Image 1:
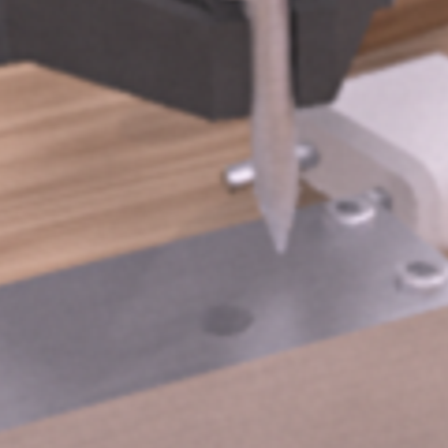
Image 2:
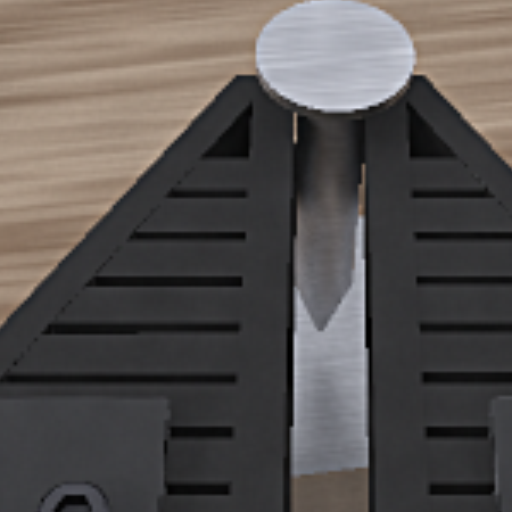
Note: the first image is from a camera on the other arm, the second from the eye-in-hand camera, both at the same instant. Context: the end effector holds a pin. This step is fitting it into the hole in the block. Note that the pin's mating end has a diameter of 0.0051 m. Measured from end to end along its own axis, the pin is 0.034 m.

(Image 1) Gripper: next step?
Swing the pin's rear end 3° right, pivoting on its tip. Move the pin 6.5 mm left and 10.1 mm towards the camera. Then guide it straight in.
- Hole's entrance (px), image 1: (224, 320)
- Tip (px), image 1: (280, 250)
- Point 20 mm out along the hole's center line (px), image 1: (219, 158)
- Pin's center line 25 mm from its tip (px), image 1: (267, 48)
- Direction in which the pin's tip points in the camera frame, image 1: [0.11, 0.89, 0.44]
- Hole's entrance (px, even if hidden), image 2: (419, 280)
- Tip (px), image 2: (320, 328)
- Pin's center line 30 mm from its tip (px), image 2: (333, 91)
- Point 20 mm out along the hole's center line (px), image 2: (429, 129)
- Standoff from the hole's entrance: 2.9 mm
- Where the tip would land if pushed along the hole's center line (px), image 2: (320, 347)
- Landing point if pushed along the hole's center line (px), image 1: (281, 272)
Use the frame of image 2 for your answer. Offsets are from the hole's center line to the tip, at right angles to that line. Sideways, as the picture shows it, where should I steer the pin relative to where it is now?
Further right
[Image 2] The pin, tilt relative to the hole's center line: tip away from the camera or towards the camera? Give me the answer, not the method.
Away
